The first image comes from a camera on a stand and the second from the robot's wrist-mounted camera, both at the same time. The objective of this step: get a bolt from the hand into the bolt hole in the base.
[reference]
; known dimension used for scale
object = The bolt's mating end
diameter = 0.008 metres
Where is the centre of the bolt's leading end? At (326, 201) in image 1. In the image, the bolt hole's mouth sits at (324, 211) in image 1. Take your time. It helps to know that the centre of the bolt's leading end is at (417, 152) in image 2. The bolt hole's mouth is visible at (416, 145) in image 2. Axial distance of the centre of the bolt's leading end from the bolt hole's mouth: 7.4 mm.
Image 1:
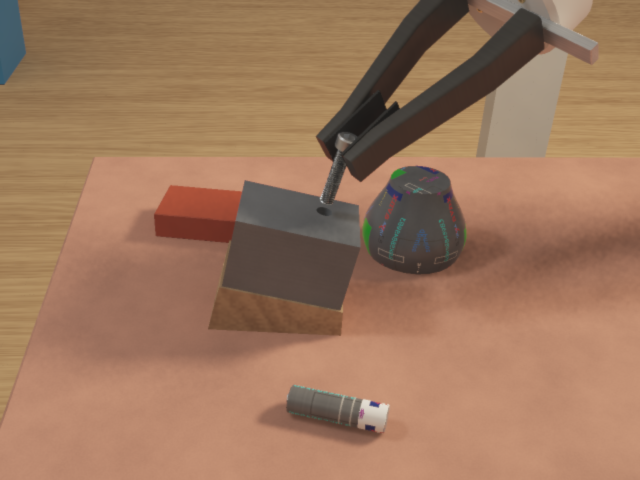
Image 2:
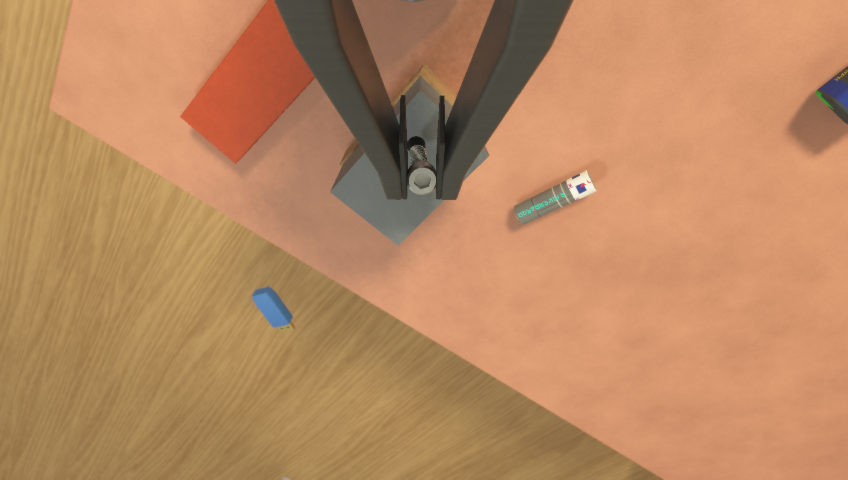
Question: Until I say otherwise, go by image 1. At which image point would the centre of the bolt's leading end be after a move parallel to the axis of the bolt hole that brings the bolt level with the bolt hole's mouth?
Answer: (323, 212)

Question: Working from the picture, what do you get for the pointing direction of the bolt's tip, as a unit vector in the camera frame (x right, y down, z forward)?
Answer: [-0.29, 0.79, 0.53]

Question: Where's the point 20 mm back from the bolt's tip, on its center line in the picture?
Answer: (337, 171)

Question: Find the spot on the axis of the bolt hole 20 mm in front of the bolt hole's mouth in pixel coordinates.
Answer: (332, 181)

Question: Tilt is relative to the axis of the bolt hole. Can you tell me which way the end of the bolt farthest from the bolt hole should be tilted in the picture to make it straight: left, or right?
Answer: Left

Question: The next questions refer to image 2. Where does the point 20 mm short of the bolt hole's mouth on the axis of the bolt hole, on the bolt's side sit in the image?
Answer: (415, 158)

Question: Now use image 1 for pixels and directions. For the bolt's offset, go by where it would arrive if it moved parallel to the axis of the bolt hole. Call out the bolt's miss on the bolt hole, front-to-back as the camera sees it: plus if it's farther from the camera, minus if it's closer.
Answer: -1.5 mm

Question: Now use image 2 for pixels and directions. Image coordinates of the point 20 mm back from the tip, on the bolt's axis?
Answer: (419, 165)

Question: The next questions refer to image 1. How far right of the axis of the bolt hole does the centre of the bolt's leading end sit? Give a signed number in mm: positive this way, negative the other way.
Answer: -0.4

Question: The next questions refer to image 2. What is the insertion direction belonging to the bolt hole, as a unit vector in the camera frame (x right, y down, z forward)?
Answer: [0.00, -0.46, 0.89]

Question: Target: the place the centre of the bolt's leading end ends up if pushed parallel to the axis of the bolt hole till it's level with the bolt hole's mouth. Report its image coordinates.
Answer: (417, 148)

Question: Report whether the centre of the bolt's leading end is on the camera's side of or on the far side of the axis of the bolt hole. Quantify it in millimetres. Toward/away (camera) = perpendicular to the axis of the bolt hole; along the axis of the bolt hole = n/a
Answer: 1.4 mm to the far side
